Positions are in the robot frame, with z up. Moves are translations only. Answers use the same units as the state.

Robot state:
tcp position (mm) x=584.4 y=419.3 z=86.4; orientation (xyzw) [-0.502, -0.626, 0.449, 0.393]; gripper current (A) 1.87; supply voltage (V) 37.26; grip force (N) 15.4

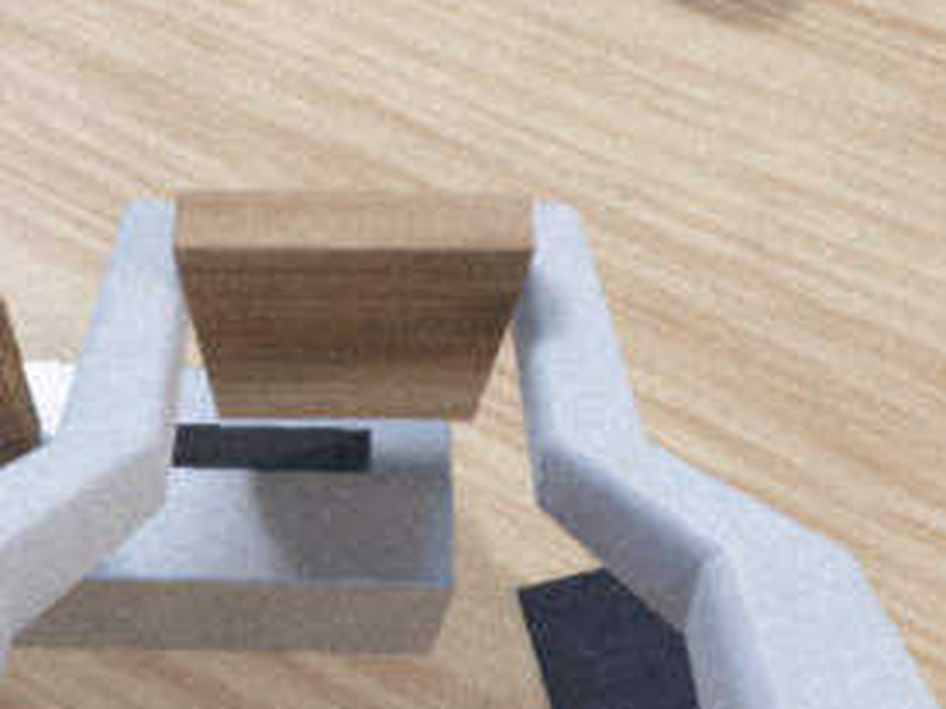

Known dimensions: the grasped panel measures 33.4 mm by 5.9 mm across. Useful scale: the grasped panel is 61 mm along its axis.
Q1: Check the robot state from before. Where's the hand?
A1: x=584.4 y=419.3 z=86.4
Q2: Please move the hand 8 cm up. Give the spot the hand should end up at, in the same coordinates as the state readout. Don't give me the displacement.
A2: x=584.4 y=419.3 z=166.4
